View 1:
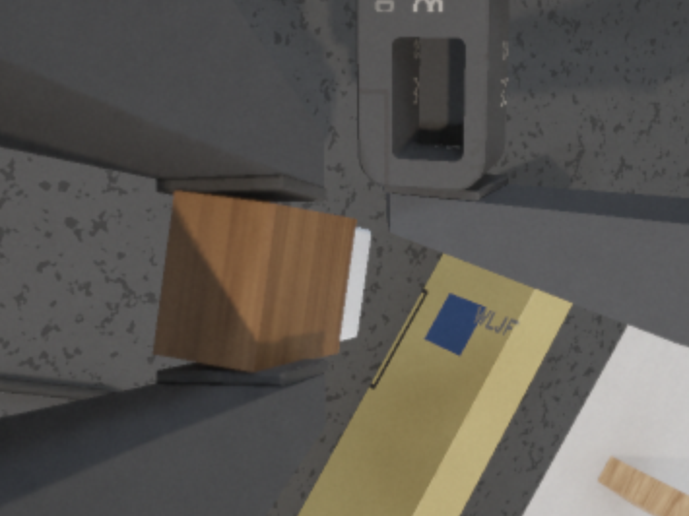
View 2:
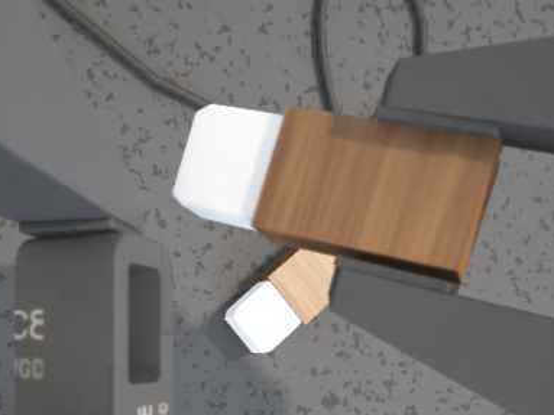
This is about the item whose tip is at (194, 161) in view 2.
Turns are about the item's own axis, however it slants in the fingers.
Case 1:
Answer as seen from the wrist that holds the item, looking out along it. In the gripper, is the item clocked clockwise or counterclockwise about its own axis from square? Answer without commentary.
clockwise
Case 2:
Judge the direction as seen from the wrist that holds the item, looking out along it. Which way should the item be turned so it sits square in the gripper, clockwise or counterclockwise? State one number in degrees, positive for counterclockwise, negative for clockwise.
9
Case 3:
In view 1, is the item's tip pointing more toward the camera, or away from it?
away
